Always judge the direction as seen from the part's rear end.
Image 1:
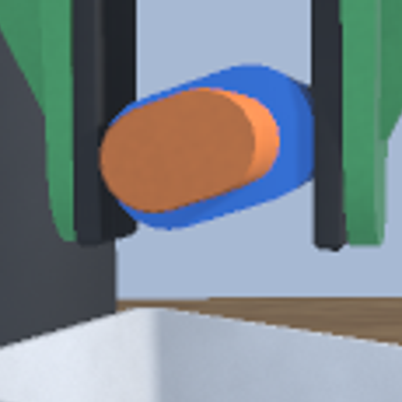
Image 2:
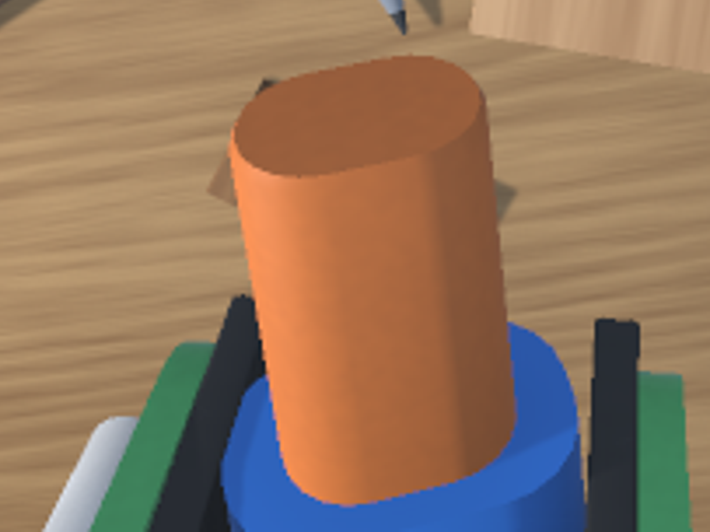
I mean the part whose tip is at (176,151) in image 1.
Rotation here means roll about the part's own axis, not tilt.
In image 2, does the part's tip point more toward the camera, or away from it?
Toward
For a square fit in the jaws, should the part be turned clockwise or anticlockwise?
Anticlockwise
